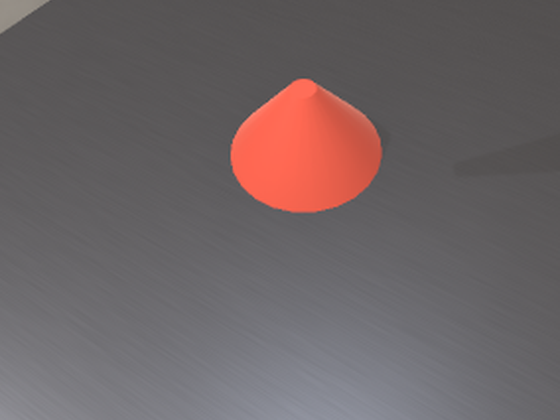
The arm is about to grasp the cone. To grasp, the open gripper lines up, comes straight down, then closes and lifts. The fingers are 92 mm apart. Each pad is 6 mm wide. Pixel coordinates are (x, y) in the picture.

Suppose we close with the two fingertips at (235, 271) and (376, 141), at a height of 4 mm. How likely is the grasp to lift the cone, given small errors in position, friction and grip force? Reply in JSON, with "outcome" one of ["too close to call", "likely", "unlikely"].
{"outcome": "unlikely"}
